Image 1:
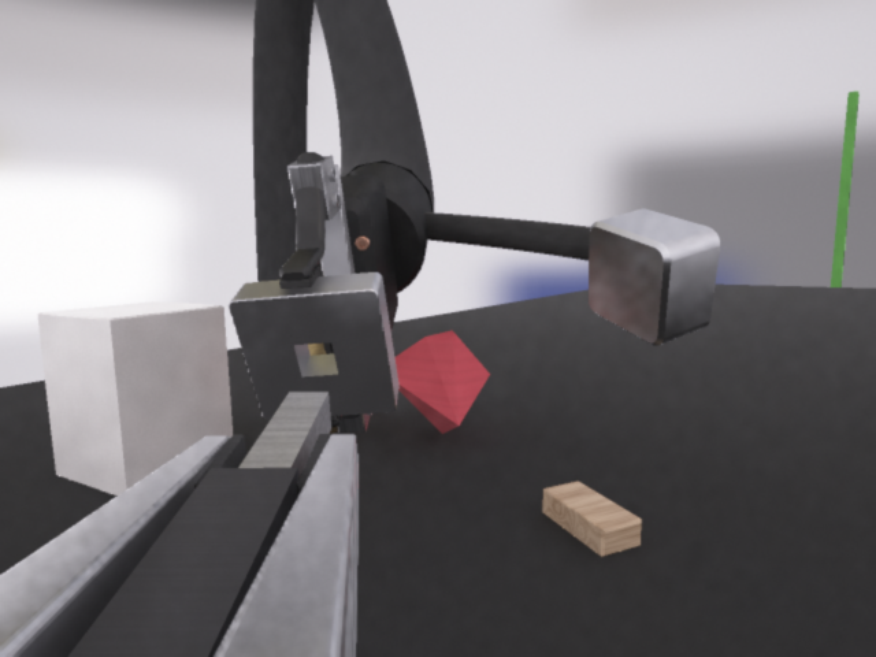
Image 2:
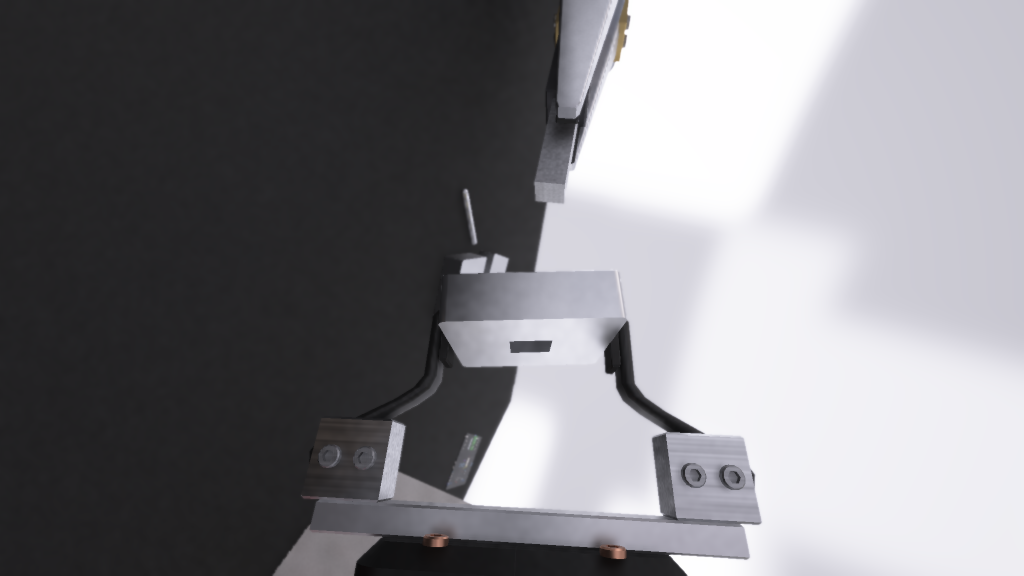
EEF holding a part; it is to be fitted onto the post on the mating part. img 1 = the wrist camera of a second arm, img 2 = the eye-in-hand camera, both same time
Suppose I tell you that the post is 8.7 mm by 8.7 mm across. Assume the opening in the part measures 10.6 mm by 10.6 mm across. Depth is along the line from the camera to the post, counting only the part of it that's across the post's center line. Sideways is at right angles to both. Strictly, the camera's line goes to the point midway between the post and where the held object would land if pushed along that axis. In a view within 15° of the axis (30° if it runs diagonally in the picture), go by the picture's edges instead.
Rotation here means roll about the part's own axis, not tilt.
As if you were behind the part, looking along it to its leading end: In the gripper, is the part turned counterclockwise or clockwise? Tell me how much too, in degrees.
clockwise, 1 degree
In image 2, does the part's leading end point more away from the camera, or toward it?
away
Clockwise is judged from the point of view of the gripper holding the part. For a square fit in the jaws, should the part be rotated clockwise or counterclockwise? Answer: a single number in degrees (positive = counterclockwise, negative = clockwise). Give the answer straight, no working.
1
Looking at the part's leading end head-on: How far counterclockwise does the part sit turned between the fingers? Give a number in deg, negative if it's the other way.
1
